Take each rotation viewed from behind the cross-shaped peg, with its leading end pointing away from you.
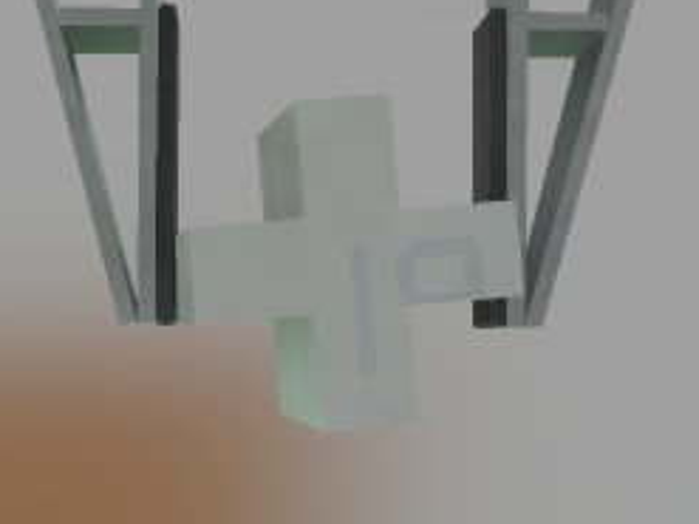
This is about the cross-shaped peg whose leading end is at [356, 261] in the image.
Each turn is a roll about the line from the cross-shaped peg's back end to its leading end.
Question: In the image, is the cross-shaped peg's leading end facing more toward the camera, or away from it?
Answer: toward
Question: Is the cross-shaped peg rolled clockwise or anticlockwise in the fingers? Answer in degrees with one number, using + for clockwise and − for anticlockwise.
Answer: 6
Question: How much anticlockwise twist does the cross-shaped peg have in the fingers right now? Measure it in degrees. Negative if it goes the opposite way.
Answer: -6
